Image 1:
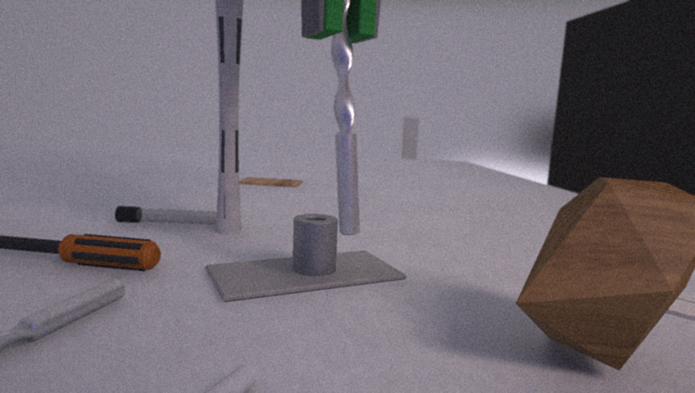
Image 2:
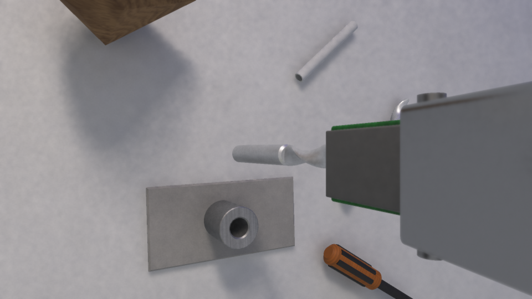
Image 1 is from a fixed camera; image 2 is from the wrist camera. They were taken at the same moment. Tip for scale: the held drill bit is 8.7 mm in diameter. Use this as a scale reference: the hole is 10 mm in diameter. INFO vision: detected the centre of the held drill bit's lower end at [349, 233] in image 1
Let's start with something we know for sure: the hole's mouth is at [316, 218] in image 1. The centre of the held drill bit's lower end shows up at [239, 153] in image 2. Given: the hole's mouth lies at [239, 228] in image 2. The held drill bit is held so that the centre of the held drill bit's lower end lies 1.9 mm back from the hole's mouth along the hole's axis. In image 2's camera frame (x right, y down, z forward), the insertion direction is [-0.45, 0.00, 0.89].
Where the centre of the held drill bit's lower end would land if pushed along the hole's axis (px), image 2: [237, 153]
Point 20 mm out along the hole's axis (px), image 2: [256, 236]
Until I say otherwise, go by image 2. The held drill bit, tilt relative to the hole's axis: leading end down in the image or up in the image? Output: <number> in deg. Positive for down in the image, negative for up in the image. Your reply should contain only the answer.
+1
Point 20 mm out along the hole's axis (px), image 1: [317, 177]
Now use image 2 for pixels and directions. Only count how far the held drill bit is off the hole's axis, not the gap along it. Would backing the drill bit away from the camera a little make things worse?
No
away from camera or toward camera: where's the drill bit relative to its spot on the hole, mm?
toward camera, 12.0 mm
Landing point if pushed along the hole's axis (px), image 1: [349, 237]
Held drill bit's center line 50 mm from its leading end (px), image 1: [344, 111]
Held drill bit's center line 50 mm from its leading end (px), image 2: [300, 155]
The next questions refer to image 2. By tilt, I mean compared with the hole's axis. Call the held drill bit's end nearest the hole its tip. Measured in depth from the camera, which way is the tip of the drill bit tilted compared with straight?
Toward the camera
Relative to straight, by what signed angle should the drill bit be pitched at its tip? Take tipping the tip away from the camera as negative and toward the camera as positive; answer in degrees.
-5°
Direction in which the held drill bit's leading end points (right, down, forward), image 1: [0.04, 0.98, 0.21]
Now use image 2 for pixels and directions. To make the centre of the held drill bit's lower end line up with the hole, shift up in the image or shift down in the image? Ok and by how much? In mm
Down, 36.0 mm
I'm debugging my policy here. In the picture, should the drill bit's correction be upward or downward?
Downward
